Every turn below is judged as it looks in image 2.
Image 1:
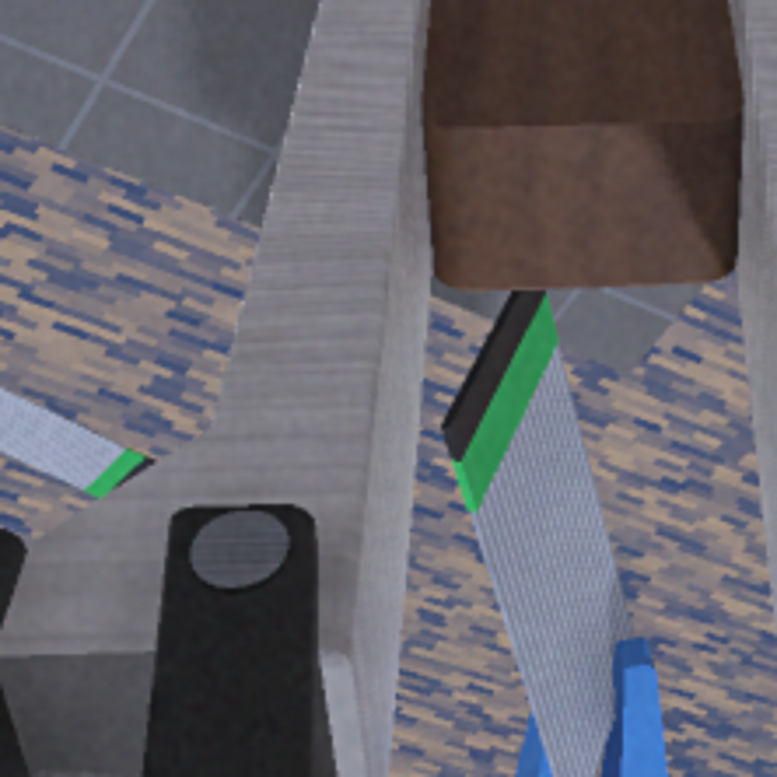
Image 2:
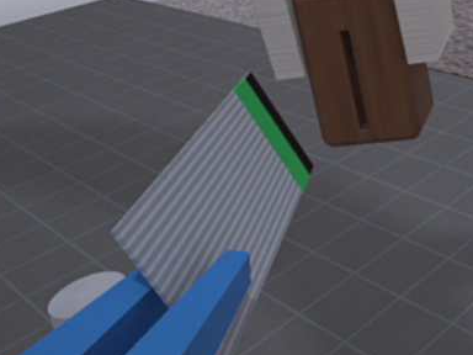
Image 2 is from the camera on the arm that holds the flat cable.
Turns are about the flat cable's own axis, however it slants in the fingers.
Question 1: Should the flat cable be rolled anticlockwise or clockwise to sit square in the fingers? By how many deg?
31.8° clockwise
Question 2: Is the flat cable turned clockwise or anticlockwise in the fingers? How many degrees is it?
31.8° anticlockwise
